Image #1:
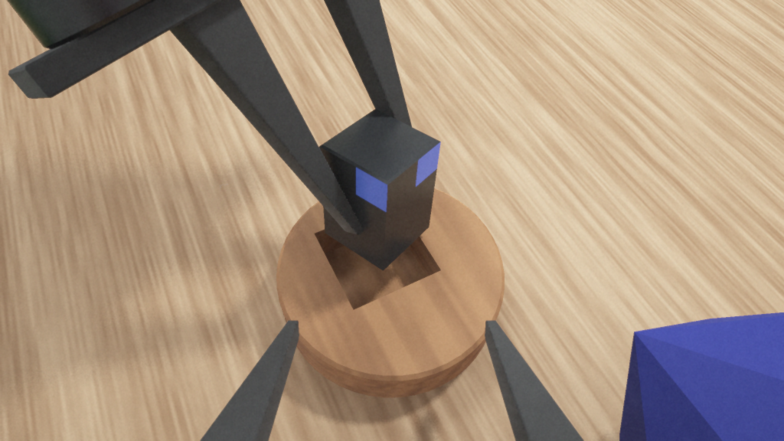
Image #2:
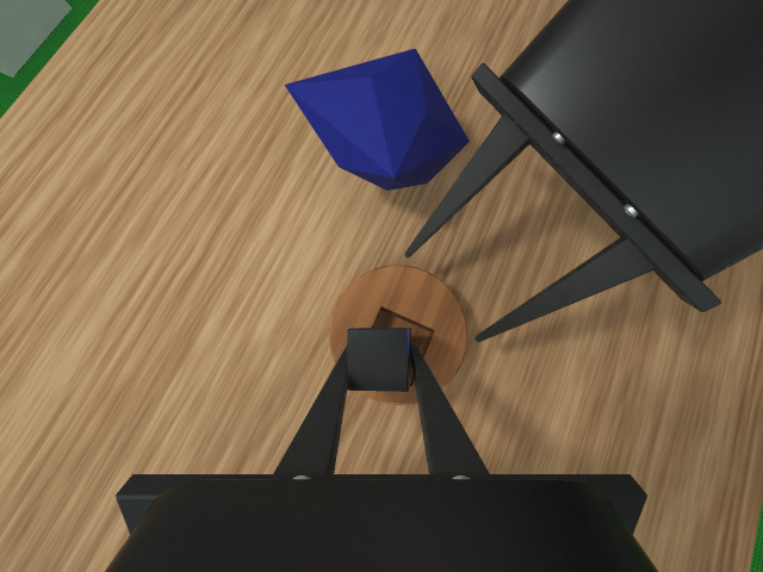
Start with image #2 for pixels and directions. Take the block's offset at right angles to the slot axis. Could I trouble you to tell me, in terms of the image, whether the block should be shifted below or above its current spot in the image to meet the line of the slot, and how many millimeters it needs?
Above, 3 mm
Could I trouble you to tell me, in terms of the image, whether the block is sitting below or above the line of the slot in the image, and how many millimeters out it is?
Below, 3 mm
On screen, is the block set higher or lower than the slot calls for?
lower
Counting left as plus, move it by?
-4 mm
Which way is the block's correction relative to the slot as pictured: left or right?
Right
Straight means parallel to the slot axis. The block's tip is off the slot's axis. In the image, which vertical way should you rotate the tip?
Down
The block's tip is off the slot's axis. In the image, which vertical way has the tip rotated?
Up
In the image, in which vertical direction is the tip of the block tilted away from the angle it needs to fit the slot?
Up
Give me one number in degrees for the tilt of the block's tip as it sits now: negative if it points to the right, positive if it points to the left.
-8°
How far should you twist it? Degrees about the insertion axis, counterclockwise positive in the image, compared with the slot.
-24
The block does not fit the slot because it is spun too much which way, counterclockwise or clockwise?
counterclockwise
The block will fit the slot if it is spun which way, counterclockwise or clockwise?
clockwise
